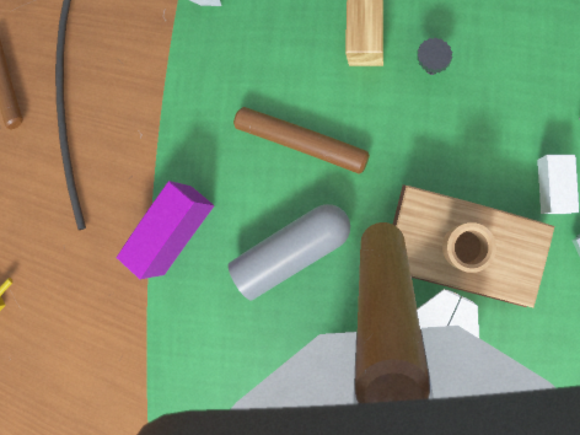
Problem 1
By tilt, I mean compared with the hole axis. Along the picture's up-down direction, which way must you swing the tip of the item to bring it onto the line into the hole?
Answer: Downward
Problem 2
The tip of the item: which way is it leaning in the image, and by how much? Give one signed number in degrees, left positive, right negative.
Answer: 2°
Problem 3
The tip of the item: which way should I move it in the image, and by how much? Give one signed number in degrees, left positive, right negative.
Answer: -2°
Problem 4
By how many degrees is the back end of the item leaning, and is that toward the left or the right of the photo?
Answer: 2°, toward the right.
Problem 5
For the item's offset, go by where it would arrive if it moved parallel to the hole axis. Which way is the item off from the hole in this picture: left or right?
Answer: left
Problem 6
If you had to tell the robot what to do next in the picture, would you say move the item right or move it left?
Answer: I'd say move it right.
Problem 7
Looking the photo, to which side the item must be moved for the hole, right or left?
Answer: Right
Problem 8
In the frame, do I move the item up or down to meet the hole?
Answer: down
